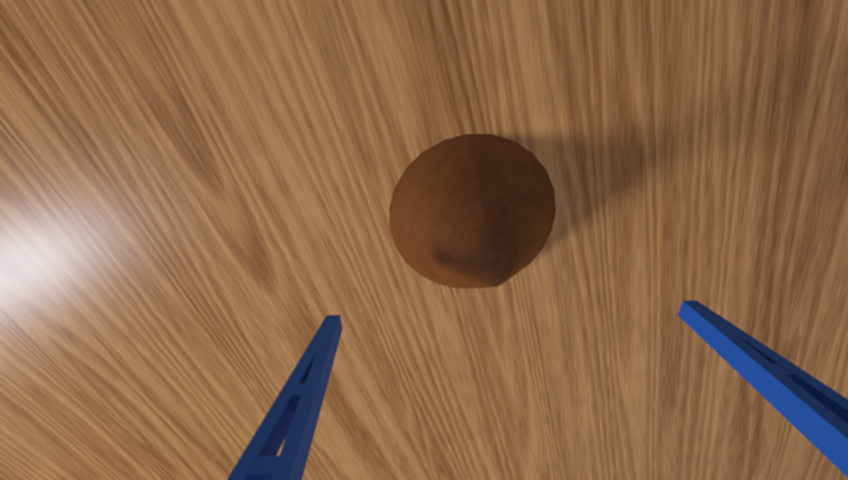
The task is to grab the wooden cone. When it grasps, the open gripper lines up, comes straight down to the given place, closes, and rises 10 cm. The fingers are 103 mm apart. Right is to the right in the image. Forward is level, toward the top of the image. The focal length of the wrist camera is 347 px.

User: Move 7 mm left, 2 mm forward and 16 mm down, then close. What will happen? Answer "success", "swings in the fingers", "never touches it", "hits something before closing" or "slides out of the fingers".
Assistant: slides out of the fingers

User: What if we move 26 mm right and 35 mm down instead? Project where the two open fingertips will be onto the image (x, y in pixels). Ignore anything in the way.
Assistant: (424, 262) and (683, 252)

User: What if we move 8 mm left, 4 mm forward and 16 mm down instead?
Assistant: (324, 282) and (628, 269)
